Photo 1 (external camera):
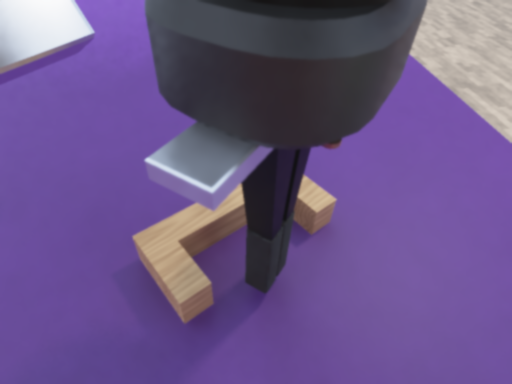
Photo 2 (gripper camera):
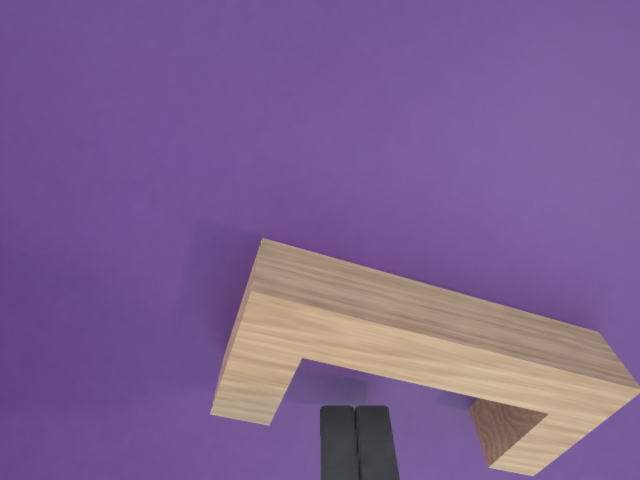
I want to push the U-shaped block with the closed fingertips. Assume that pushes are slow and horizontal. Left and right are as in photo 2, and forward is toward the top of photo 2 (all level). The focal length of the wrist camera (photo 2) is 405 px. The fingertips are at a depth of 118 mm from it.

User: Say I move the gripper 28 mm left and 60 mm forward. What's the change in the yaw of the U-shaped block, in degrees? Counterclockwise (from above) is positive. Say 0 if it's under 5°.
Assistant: -33

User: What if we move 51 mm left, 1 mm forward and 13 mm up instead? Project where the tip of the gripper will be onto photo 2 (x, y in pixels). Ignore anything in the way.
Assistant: (162, 460)

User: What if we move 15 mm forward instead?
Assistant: (356, 384)
